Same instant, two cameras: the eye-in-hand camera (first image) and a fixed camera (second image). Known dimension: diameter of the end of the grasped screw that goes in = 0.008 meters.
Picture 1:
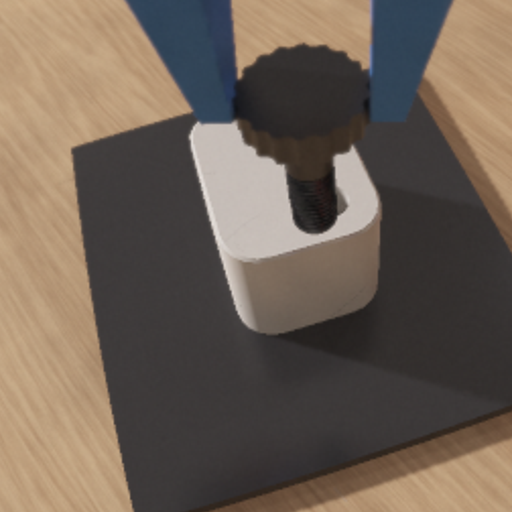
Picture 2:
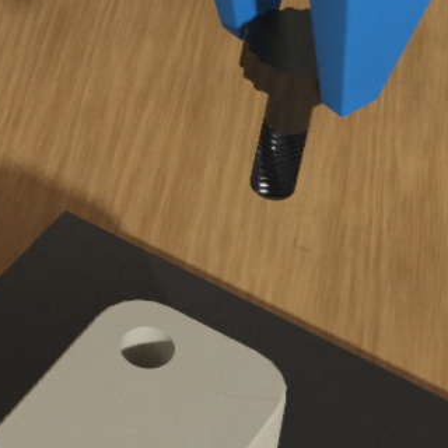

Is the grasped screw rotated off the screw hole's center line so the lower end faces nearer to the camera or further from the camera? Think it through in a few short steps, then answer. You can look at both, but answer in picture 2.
If it were straight, the grasped screw would be seen about 47° from end-on
It's seen about 49° from end-on
Its back end leans 49 - 47 = 2° further from the camera, so its lower end points nearer to the camera
Answer: nearer
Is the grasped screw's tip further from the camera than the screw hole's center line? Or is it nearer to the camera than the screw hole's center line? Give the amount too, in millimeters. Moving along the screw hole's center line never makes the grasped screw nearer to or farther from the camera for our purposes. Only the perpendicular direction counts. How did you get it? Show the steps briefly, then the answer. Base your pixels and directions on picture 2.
Picture 2: lower end at (271, 186), screw hole at (147, 347)
Picture 1: lower end at (315, 216), screw hole at (327, 201)
Let g be the gap along the axis, d the offset away from picture 2's camera, and s the offset to the right in picture 2
s ≈ 17.7 mm
In picture 2 it looks 29.2 mm out along the axis: 0.66 g + 0.75 d - 0.03 s = 29.2
In picture 1 it looks -2.5 mm out along the axis: 0.64 g - 0.58 d - 0.5 s = -2.5
Solving: g = 25.5 mm, d = 17.2 mm
Answer: further, 17.2 mm
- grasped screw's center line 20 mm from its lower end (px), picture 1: (306, 140)
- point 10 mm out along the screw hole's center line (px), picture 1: (325, 170)
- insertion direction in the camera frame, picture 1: [0.01, 0.51, 0.86]
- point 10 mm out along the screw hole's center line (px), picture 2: (151, 308)
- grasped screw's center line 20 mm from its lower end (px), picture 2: (292, 95)
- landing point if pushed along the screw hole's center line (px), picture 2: (256, 290)
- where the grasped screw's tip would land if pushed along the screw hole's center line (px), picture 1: (321, 295)
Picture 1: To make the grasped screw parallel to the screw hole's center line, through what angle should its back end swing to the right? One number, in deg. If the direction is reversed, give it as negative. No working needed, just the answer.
1
